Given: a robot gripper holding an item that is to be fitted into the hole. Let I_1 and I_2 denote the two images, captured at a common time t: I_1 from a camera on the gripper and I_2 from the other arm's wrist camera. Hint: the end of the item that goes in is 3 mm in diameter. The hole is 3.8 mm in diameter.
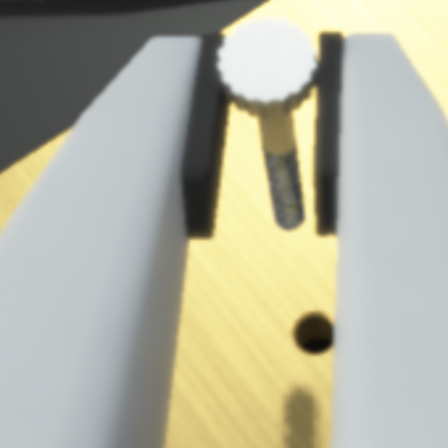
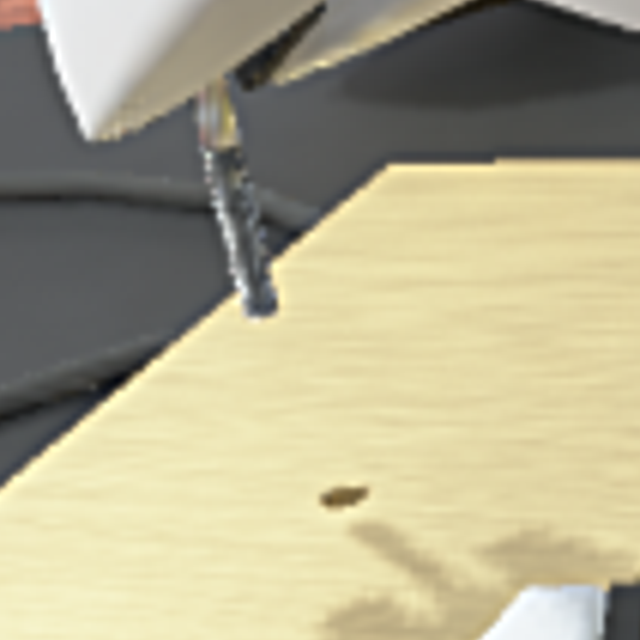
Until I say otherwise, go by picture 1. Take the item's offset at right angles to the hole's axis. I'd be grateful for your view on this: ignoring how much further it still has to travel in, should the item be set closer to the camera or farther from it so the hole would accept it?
closer
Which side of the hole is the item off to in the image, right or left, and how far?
Left, 0.9 mm
